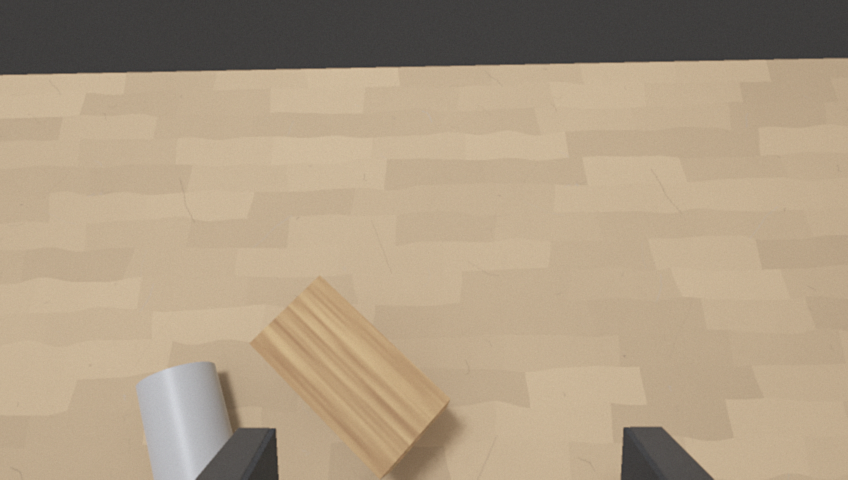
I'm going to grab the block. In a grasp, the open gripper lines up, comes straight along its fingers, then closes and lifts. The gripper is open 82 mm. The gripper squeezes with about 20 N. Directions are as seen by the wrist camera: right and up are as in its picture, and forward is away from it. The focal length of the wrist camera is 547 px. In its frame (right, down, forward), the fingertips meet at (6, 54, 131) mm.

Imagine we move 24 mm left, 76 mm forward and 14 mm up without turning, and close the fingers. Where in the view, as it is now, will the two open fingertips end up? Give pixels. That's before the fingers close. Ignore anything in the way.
(268, 344) and (484, 343)

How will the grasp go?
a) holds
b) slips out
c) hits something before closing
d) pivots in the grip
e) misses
c

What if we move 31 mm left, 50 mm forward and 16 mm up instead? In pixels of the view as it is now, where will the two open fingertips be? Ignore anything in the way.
(225, 357) and (473, 356)

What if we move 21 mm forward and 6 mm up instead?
(298, 413) and (593, 412)
